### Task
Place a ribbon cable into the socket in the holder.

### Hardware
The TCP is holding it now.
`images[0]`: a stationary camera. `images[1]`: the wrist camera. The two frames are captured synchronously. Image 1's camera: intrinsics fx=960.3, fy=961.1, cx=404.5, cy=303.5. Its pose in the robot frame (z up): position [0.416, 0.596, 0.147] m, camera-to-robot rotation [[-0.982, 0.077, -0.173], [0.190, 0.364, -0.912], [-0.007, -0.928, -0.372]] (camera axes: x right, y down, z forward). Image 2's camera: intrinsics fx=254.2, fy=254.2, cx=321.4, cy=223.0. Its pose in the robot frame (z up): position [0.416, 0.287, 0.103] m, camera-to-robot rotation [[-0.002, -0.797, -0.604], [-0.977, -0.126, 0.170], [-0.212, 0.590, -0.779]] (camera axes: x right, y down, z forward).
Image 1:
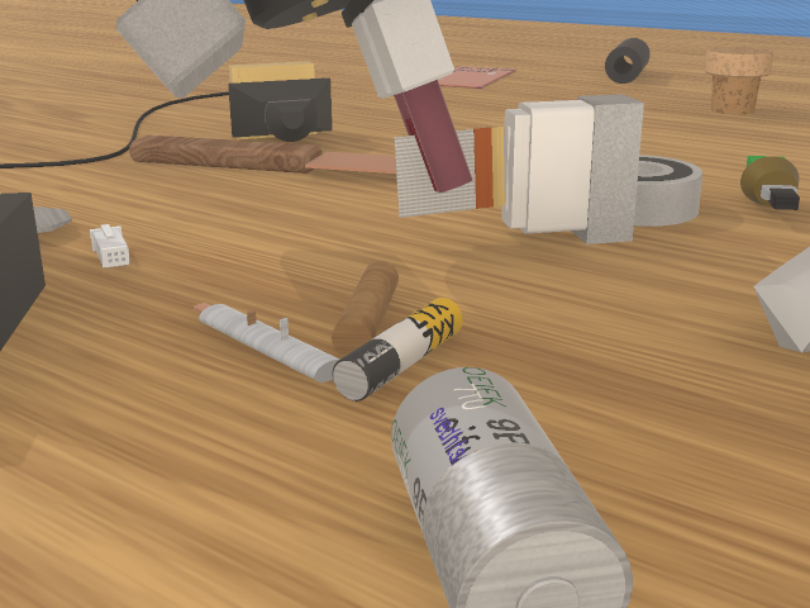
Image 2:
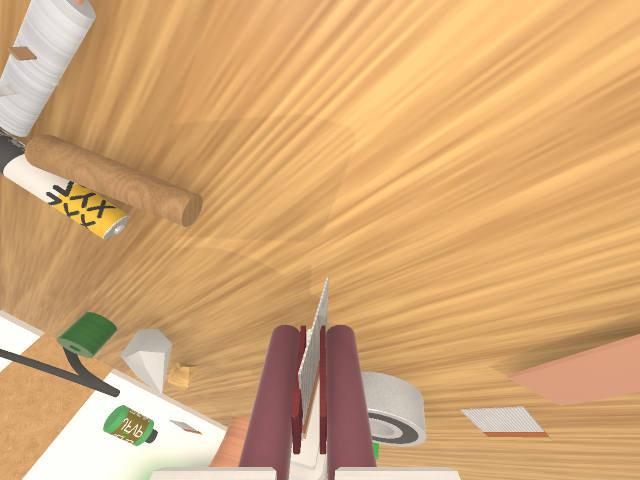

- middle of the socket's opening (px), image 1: (508, 169)
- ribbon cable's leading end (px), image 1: (503, 166)
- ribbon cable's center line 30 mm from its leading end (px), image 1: (415, 176)
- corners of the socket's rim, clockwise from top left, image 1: (508, 126), (510, 127), (507, 211), (505, 209)
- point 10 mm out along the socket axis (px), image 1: (478, 171)
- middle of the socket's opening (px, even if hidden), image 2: (310, 384)
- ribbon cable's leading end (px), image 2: (316, 387)
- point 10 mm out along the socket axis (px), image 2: (310, 370)
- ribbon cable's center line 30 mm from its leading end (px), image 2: (316, 331)
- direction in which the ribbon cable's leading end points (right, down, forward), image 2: [-0.01, 0.83, 0.56]
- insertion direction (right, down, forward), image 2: [0.00, 0.80, 0.60]
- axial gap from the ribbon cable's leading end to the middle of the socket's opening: 0.9 mm
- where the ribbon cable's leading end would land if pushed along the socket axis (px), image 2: (316, 388)
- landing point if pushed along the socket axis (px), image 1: (506, 166)

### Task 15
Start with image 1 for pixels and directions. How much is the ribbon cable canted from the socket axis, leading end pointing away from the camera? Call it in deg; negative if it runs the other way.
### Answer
-1

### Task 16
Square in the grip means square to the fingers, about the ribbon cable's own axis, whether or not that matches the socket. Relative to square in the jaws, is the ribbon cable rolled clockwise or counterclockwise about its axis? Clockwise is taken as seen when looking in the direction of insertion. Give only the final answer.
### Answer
clockwise

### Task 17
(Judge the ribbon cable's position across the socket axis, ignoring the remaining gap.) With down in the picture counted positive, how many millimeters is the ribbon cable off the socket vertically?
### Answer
-1.1 mm

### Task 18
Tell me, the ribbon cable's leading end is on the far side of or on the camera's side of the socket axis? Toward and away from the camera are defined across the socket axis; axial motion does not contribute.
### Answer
far side

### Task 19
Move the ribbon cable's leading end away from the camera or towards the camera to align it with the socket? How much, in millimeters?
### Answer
towards, 1.7 mm

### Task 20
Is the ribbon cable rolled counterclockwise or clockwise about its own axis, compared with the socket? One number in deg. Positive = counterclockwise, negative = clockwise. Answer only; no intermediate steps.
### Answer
-1

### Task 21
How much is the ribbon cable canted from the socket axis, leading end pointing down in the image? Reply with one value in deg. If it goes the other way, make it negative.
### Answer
-3

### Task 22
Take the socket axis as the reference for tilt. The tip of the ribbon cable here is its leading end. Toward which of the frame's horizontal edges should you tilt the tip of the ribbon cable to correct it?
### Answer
Toward the bottom edge

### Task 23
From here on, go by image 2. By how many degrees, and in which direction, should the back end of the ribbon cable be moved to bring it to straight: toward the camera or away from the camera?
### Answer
3°, toward the camera
